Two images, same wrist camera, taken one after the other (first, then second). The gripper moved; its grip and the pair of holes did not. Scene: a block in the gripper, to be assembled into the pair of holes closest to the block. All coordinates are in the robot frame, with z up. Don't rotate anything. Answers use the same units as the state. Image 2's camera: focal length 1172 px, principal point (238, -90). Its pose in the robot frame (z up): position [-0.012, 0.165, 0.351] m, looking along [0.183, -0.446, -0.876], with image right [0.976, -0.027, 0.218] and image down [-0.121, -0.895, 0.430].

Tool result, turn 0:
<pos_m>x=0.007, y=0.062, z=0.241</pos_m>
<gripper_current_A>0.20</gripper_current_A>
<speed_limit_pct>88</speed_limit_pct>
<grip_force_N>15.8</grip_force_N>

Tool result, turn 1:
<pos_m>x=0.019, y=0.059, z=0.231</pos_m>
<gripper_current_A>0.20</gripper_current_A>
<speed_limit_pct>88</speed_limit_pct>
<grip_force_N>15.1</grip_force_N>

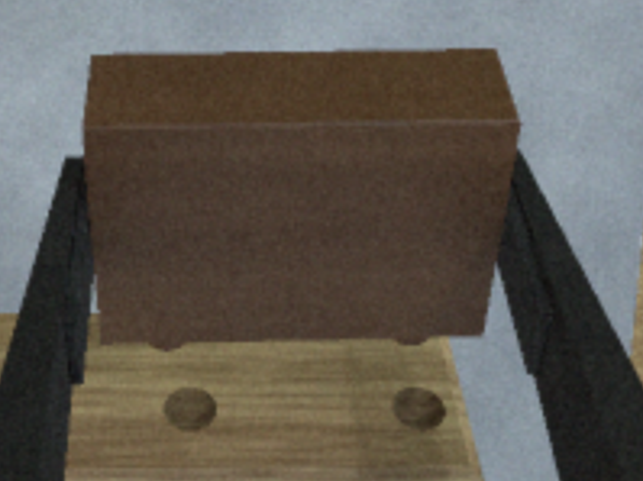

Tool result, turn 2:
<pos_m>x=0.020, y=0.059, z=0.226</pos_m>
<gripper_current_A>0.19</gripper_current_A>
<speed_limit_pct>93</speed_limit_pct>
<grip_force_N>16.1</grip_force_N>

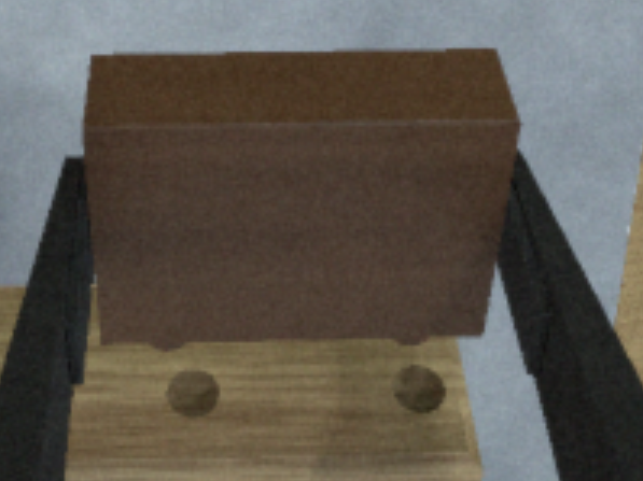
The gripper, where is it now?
x=0.020, y=0.059, z=0.226

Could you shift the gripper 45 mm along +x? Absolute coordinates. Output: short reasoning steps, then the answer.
Now at x=0.020, y=0.059, z=0.226
Move by x=0.045, y=0.000, z=0.000
x: 0.020 + 0.045 = 0.065
y: 0.059 + 0.000 = 0.059
z: 0.226 + 0.000 = 0.226
Final answer: x=0.065, y=0.059, z=0.226

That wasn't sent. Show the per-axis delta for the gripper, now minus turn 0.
x=0.013, y=-0.003, z=-0.015
